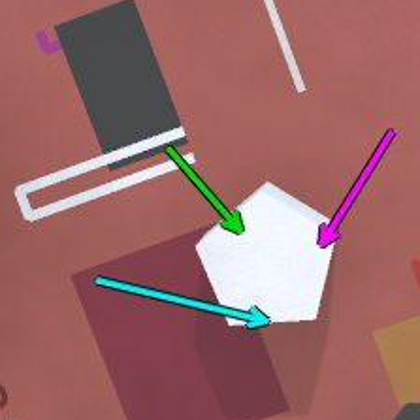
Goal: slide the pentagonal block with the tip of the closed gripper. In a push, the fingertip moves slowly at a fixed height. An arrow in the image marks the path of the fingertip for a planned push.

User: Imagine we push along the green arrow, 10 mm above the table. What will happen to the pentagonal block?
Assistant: It slides along with almost no turn.
